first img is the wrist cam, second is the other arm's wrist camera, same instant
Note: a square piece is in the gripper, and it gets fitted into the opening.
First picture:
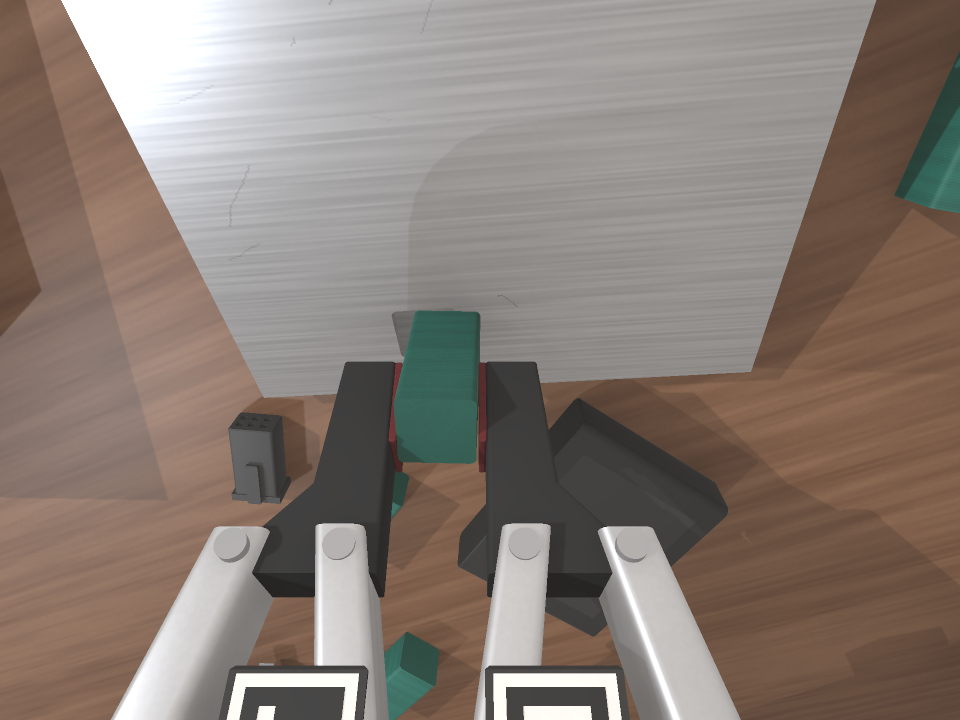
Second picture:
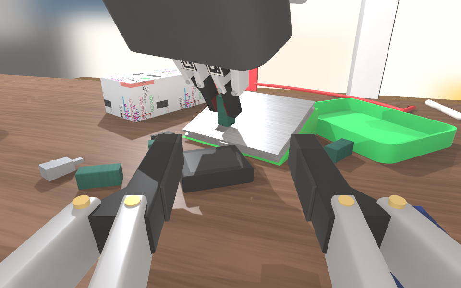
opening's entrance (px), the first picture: (427, 333)
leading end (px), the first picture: (447, 339)
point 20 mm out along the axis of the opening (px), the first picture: (421, 407)
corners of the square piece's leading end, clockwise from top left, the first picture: (414, 310), (480, 311), (479, 367), (416, 366)
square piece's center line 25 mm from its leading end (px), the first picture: (438, 414)
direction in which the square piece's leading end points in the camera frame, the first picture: [0.03, -0.54, 0.84]
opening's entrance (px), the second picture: (222, 127)
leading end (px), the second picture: (226, 123)
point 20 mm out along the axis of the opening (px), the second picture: (218, 111)
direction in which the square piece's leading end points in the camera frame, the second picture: [0.06, 0.88, 0.47]
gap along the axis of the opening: 4.5 mm
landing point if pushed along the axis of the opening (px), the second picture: (227, 126)
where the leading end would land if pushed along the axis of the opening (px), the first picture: (448, 324)

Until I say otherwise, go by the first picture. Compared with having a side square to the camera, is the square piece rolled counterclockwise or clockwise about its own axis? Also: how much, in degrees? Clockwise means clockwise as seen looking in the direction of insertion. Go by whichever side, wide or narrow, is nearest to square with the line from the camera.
counterclockwise, 7°

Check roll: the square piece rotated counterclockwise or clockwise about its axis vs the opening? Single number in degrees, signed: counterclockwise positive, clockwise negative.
-5

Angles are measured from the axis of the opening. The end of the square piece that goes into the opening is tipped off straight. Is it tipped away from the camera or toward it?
away

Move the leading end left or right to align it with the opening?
left

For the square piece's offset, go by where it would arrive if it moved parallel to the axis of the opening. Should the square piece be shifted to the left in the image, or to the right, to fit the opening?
It should be shifted to the left.

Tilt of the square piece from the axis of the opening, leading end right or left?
right

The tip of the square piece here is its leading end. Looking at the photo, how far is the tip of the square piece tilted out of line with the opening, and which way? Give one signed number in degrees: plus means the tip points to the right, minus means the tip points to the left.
2°

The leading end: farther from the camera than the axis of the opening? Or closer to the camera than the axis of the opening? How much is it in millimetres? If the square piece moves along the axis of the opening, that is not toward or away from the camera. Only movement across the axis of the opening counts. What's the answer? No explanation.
closer, 3.0 mm

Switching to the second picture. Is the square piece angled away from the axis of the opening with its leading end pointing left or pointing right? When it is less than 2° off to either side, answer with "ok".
left
